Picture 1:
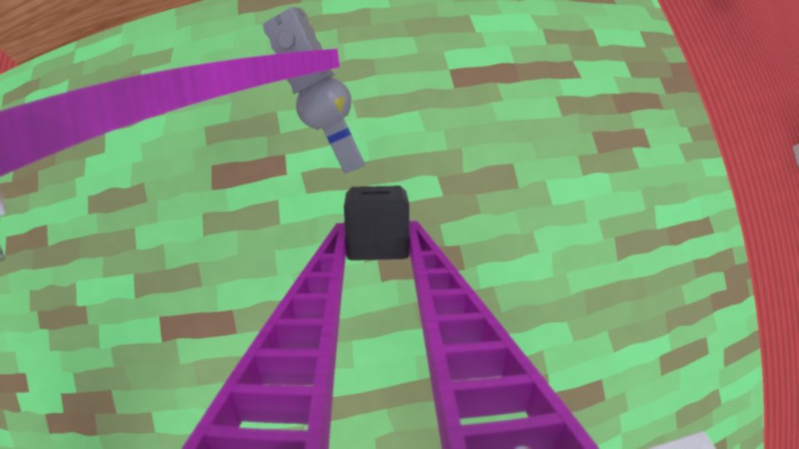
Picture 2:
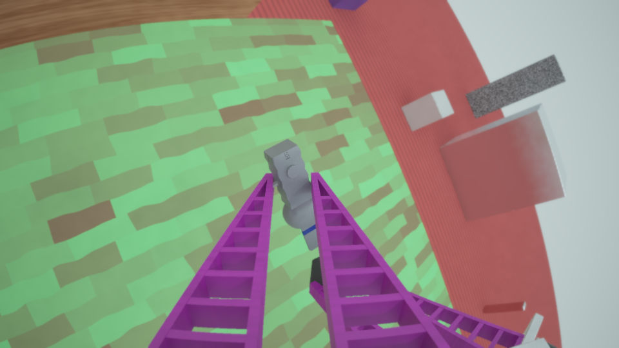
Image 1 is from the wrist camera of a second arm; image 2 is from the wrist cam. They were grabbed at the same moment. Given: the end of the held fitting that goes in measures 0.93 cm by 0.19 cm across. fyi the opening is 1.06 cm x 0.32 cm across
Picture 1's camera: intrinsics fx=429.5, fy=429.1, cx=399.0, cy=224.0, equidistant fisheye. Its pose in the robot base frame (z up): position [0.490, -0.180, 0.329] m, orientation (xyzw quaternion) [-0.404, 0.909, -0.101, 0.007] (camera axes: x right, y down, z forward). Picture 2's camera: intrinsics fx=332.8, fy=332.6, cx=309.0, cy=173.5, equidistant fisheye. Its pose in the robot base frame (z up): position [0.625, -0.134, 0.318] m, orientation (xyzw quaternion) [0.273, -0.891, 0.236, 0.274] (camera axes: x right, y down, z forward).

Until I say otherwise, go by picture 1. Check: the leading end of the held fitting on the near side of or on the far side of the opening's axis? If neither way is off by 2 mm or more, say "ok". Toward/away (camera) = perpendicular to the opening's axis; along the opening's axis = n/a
Far side
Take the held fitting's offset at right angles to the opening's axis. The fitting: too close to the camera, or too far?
Too far
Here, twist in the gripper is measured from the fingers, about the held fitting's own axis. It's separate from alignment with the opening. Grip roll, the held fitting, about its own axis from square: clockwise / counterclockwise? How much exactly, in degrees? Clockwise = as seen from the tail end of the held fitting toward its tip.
Counterclockwise, 27°
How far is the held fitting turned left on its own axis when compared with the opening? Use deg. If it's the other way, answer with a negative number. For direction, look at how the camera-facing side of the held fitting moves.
13
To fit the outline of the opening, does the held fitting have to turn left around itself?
No
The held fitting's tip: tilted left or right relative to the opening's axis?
Right
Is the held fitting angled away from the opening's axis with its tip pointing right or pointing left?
Right
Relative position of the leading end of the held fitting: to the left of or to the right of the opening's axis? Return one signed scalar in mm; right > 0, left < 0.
-7
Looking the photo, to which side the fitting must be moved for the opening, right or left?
Right
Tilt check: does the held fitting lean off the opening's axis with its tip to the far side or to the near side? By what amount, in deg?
Near side, 5°
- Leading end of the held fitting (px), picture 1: (355, 169)
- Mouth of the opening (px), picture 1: (375, 192)
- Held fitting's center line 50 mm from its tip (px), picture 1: (298, 49)
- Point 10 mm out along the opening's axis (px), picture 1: (375, 165)
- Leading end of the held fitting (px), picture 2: (316, 246)
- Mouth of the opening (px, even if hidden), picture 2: (336, 259)
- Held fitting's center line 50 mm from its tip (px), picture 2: (289, 174)
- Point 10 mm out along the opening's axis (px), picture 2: (339, 244)
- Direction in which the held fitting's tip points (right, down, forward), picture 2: [0.26, 0.81, 0.52]
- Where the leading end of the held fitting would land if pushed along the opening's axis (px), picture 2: (315, 255)
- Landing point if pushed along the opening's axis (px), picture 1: (355, 185)
